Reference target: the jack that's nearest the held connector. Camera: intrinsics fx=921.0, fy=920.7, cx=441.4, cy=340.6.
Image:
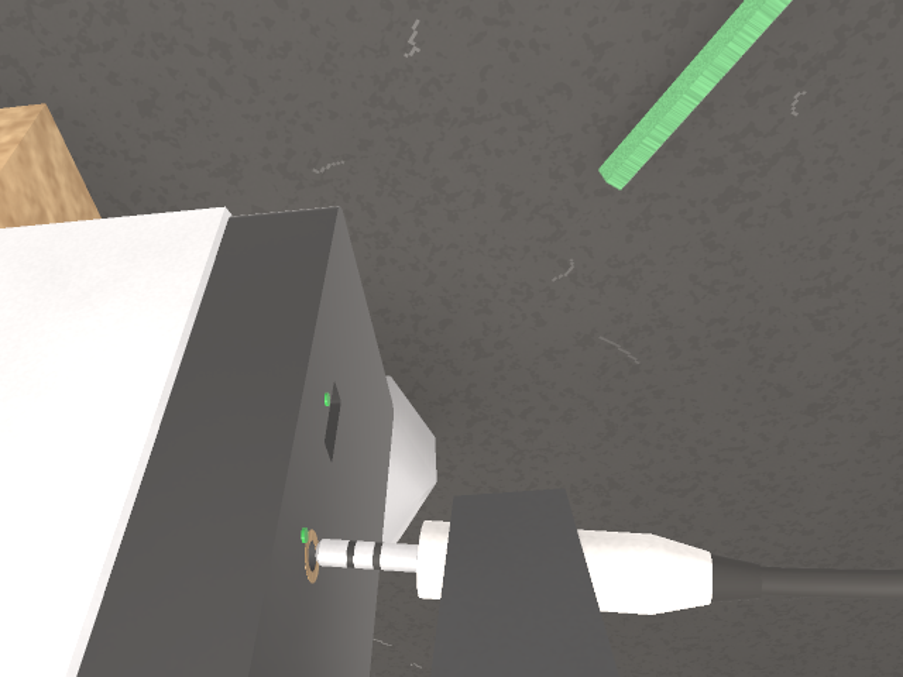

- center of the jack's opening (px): (312, 556)
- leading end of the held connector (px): (318, 551)
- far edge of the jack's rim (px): (316, 555)
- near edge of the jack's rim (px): (307, 556)
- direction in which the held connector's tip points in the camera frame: [-0.99, -0.03, 0.13]
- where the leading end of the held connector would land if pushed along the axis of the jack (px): (308, 552)
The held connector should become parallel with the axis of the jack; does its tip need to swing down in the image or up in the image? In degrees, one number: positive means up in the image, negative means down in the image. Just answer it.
-6
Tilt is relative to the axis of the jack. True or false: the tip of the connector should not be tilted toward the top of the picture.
True
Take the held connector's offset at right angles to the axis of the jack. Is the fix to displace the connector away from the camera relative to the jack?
Yes
